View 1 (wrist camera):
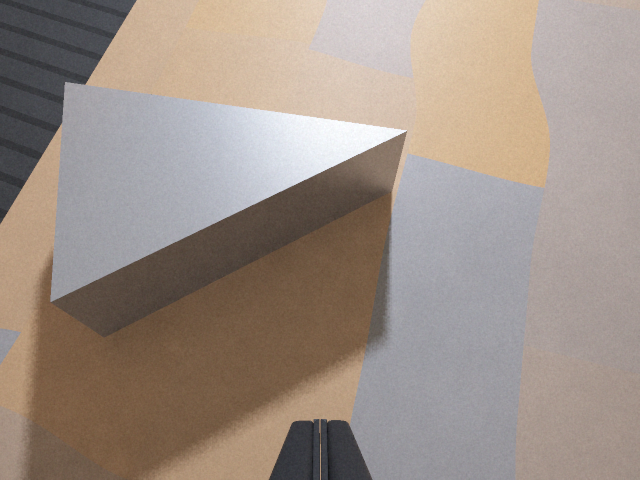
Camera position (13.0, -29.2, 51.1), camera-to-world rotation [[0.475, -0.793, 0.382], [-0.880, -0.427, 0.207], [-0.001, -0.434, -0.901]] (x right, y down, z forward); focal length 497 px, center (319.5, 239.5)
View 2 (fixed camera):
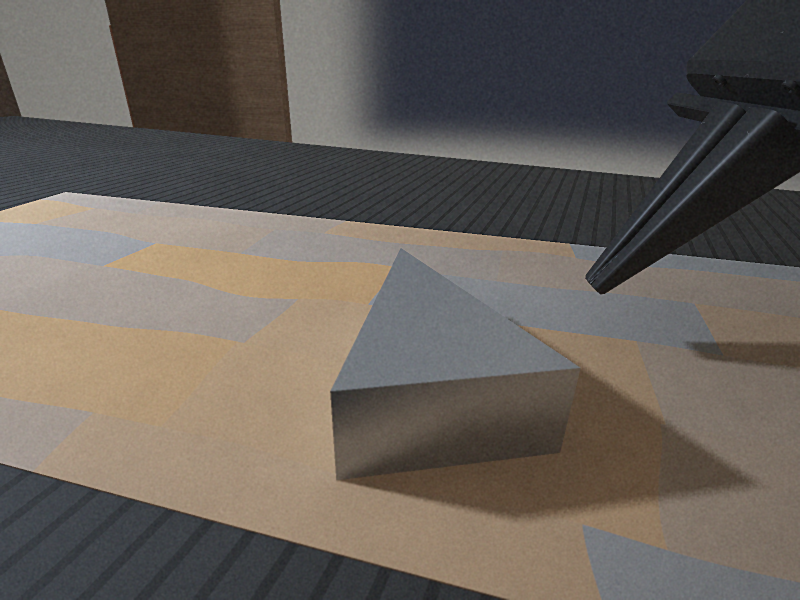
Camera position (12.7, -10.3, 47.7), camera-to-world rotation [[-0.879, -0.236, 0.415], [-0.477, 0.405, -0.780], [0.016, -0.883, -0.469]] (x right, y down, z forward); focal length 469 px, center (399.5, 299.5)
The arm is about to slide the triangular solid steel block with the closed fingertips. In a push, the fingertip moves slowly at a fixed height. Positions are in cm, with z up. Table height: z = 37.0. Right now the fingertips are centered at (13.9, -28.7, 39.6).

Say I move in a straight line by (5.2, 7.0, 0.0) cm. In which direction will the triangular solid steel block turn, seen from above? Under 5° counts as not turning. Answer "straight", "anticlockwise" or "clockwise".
anticlockwise

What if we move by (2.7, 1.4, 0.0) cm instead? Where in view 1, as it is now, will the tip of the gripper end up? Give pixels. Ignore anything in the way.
(321, 295)
